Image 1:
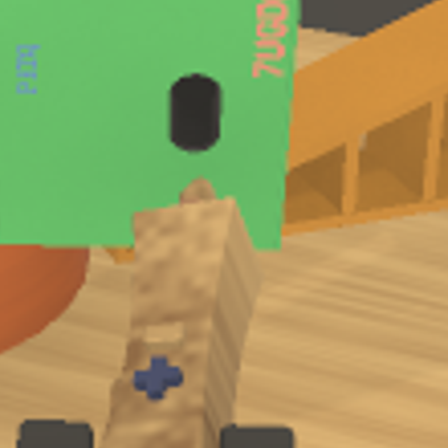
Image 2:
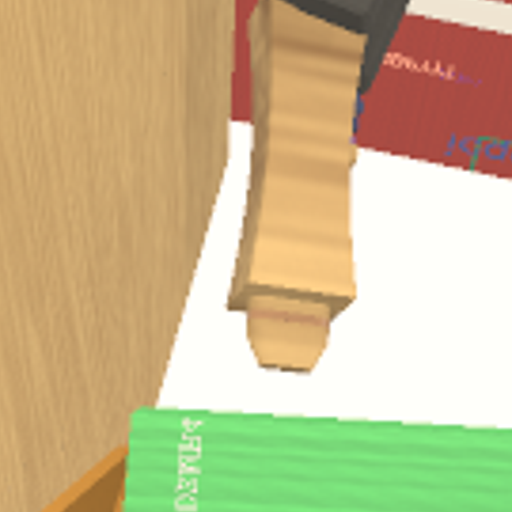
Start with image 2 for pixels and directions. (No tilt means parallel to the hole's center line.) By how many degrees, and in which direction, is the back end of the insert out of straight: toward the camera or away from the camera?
6°, away from the camera

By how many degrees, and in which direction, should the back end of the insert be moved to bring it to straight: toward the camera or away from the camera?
6°, toward the camera

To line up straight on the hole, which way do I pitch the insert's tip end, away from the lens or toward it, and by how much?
Away from the lens, 6°

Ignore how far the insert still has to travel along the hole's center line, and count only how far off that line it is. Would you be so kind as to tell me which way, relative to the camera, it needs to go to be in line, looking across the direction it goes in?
Away from the camera

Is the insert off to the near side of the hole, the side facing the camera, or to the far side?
near

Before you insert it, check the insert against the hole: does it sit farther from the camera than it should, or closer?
Closer

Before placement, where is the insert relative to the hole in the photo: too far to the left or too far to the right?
It's too far to the left.

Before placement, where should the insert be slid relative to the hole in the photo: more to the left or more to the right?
It should be slid more to the right.
